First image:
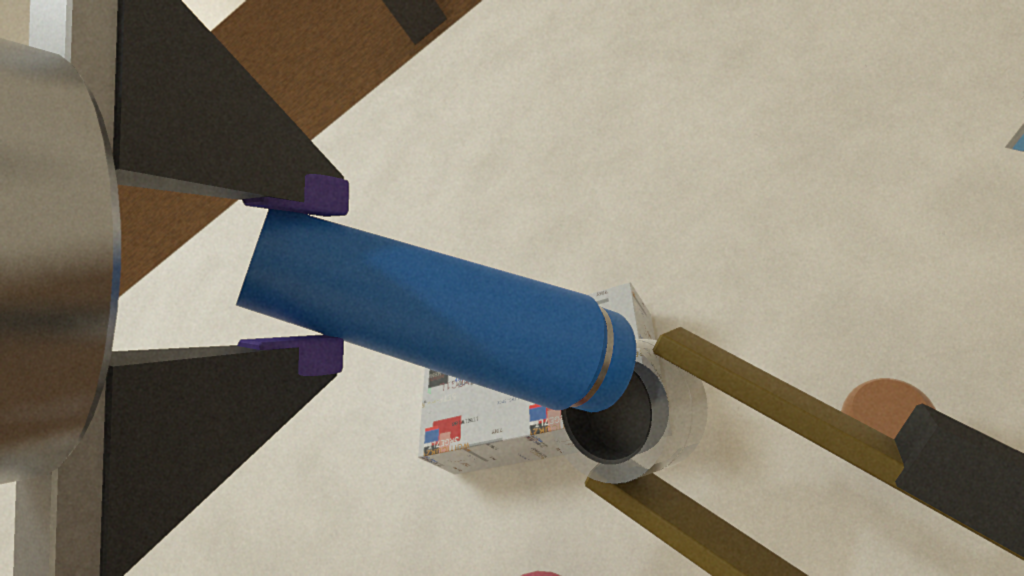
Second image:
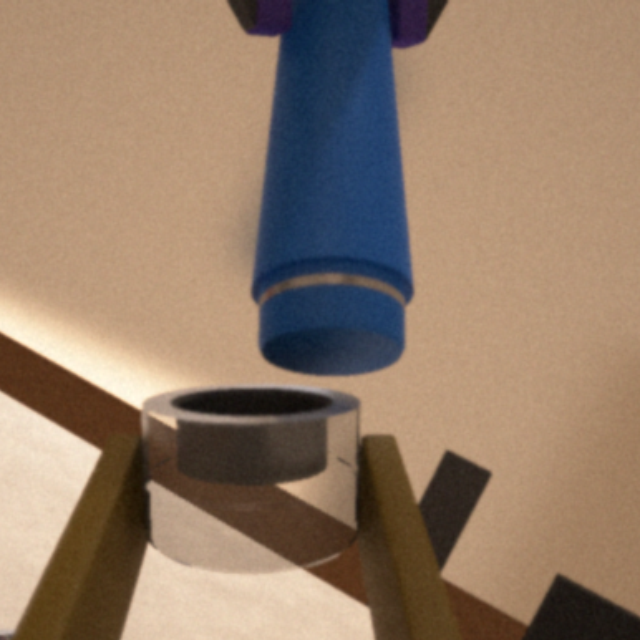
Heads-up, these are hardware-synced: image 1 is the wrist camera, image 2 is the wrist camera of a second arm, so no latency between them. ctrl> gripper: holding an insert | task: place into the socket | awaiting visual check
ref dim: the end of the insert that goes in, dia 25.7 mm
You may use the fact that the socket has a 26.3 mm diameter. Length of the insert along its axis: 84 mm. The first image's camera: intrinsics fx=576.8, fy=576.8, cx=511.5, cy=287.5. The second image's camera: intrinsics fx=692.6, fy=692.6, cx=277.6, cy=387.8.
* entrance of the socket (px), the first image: [603, 409]
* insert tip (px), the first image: [604, 362]
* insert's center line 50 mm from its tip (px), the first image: [419, 305]
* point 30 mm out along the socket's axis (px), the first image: [531, 420]
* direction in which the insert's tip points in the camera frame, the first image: [0.87, 0.30, 0.40]
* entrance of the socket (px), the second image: [252, 400]
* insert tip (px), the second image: [330, 354]
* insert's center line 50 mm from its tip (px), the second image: [333, 115]
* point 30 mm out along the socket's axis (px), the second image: [251, 223]
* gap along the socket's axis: 7.8 mm
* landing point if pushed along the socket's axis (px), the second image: [330, 398]
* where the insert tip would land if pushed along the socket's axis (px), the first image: [620, 361]

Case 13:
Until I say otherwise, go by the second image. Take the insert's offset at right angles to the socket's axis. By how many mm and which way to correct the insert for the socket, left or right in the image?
13.7 mm left

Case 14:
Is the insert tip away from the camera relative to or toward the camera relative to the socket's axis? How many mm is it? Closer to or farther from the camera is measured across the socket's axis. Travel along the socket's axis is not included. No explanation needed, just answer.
away, 2.1 mm

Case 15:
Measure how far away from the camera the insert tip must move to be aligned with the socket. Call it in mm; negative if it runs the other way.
-2.1

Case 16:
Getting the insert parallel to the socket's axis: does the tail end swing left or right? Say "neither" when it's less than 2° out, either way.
neither

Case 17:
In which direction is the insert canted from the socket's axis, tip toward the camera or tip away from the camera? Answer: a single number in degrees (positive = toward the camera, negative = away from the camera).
27

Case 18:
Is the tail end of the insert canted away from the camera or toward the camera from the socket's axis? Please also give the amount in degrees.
away, 27°

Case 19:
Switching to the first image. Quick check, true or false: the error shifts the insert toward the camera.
True
